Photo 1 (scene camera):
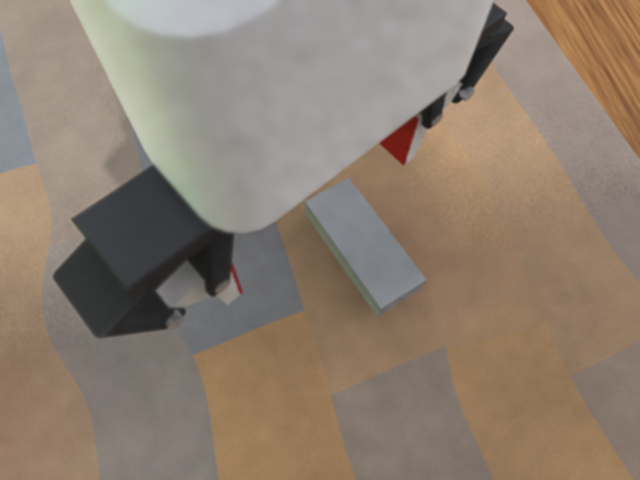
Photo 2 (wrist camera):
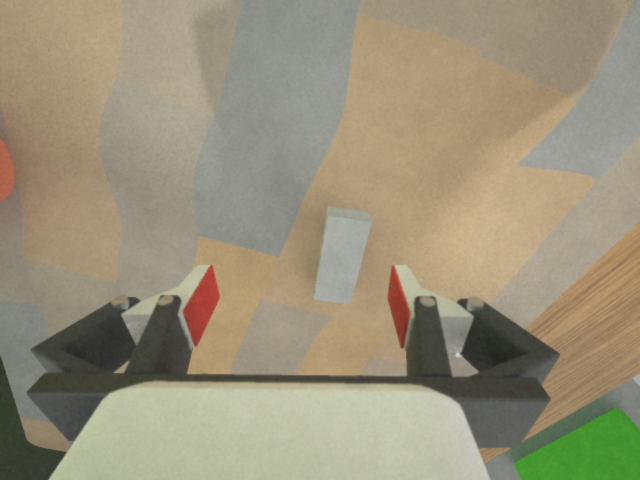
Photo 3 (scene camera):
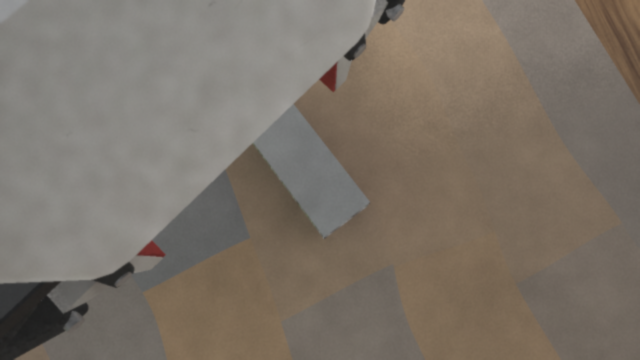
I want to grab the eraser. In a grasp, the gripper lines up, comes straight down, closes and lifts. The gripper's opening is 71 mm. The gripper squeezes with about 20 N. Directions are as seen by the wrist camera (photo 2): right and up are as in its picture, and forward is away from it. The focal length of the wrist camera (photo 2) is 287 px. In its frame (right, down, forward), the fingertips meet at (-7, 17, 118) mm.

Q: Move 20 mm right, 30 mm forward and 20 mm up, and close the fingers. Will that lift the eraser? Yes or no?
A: Yes

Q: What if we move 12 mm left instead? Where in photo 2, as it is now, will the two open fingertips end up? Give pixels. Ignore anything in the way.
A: (187, 281) and (359, 282)
